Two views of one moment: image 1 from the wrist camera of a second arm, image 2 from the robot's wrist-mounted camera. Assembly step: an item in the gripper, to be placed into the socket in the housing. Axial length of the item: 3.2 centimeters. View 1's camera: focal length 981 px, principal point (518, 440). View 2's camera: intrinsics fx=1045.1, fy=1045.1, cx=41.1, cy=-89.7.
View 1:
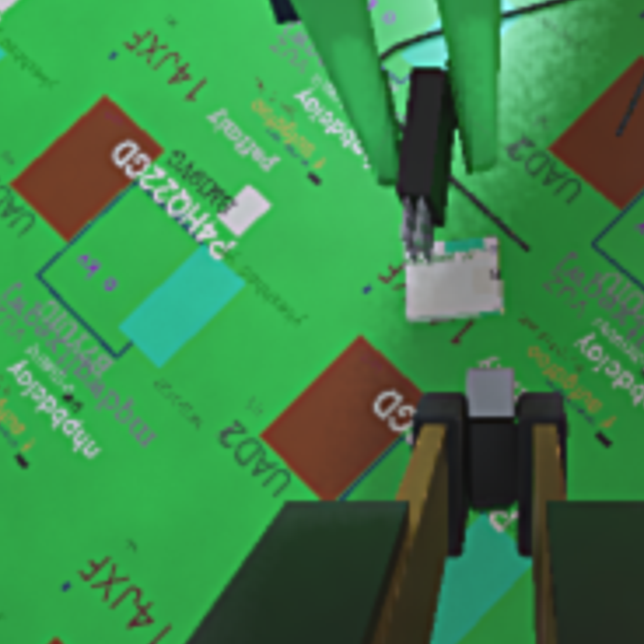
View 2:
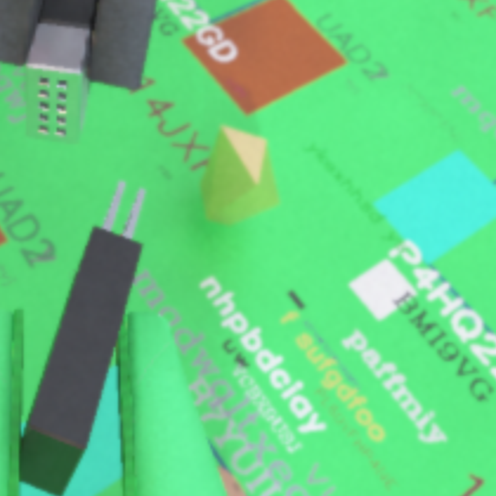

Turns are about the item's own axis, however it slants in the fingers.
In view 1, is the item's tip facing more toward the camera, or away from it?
toward

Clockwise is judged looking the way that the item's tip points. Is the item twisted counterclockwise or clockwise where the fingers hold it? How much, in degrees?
10° clockwise
